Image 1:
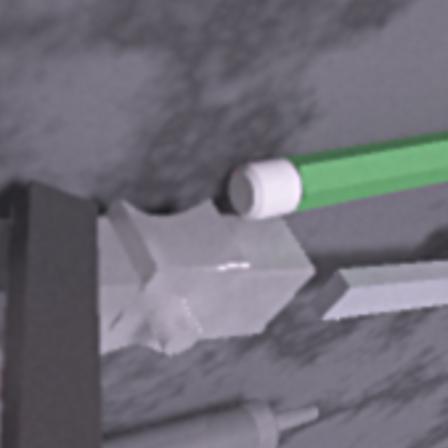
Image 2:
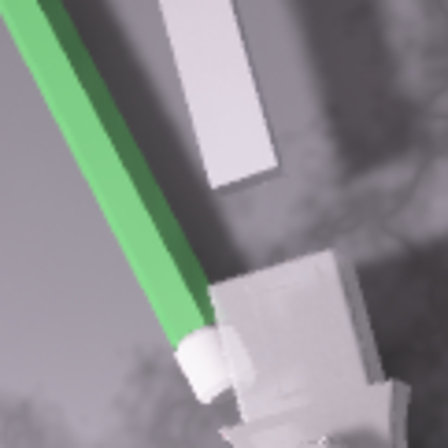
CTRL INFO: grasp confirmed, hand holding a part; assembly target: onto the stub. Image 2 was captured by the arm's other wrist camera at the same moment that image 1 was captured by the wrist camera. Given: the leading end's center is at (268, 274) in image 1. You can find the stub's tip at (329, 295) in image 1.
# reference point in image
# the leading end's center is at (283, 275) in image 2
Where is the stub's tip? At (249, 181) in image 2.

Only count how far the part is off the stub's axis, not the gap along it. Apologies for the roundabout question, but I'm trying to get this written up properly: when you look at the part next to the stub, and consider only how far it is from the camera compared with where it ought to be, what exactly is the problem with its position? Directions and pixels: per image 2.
It's too far from the camera

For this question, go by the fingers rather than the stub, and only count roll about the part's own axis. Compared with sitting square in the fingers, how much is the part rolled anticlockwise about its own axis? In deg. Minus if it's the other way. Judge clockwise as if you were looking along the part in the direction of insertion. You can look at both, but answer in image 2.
0

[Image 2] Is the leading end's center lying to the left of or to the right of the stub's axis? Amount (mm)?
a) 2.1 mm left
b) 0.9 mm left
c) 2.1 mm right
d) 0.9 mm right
d

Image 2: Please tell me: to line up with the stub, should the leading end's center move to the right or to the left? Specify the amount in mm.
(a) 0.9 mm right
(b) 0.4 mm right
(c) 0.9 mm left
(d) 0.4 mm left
c
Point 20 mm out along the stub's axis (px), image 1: (245, 303)
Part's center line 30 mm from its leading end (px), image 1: (126, 282)
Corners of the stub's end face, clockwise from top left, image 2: (211, 188), (277, 165), (286, 175), (222, 197)
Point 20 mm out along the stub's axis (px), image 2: (291, 333)
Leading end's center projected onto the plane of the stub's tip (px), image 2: (260, 193)
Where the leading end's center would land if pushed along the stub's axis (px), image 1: (315, 270)

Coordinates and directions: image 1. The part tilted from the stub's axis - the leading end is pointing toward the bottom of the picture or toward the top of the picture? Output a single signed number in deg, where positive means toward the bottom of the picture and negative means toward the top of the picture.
1

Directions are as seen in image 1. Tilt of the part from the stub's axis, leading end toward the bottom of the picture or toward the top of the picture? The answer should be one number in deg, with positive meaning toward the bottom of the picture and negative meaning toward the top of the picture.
1
